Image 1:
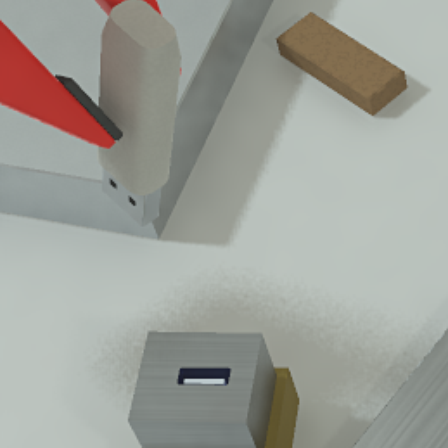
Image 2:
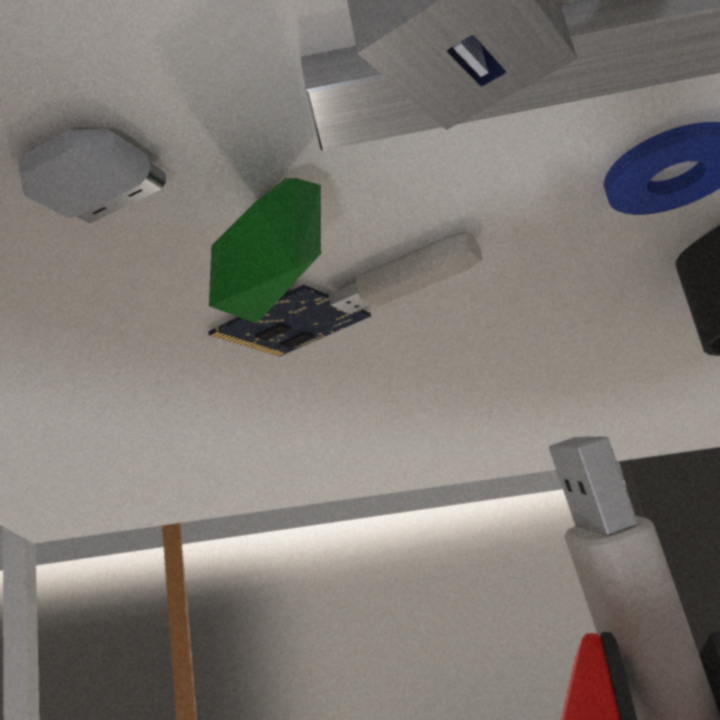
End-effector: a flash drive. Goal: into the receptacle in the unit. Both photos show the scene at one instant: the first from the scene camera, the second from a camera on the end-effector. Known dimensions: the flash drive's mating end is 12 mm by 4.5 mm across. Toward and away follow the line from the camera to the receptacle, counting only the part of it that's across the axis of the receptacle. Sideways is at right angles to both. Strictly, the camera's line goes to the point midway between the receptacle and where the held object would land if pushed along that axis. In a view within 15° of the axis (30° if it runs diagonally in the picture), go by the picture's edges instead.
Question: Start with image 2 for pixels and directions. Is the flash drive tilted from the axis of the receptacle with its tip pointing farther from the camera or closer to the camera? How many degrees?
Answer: closer, 18°
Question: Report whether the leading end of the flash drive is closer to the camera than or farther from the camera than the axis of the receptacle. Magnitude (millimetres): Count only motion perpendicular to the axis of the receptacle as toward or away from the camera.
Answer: farther, 0.1 mm
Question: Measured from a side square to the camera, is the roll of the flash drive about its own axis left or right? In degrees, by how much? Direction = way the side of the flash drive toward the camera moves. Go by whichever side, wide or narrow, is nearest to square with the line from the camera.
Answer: right, 19°
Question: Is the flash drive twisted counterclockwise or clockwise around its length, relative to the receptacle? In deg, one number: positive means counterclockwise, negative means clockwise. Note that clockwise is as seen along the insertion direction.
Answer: -37
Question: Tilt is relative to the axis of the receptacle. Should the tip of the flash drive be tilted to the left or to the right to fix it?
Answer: The tip should be tilted to the right.
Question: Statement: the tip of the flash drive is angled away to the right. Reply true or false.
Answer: false
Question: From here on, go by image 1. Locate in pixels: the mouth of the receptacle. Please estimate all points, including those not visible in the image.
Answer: (203, 376)
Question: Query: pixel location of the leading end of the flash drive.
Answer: (130, 203)
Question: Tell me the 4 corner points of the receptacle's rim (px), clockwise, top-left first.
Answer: (180, 367), (231, 367), (228, 385), (176, 384)
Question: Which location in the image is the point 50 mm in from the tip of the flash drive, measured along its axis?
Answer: (142, 36)
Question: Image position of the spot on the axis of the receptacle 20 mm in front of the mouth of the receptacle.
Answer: (183, 328)
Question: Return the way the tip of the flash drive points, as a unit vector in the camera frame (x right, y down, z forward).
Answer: [-0.28, 0.48, 0.83]
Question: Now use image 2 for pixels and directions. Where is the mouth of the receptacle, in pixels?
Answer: (477, 61)
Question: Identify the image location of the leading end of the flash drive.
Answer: (576, 441)
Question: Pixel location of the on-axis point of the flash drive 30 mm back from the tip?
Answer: (650, 655)
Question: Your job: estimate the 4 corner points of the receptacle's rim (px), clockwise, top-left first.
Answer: (445, 50), (472, 33), (507, 72), (481, 87)
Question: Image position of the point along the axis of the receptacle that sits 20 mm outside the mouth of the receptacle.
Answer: (504, 164)
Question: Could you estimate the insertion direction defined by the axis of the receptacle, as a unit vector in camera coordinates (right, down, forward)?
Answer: [-0.16, -0.92, 0.35]
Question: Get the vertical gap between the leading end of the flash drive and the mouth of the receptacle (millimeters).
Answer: 64.7 mm
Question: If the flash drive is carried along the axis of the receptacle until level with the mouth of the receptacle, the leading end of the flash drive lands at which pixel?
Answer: (476, 62)
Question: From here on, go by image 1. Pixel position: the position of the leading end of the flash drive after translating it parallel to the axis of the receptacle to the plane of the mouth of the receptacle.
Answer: (204, 376)
